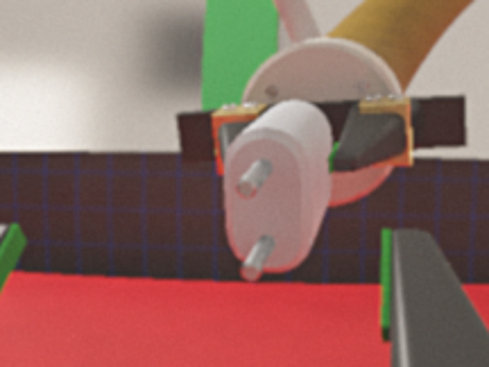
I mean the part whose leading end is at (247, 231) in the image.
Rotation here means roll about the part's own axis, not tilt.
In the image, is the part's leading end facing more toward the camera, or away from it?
Toward
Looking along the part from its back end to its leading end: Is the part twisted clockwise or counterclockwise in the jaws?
Counterclockwise
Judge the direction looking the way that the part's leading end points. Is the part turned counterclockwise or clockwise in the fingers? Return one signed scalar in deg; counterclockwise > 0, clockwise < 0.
5
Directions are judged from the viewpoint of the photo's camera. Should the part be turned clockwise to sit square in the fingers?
No
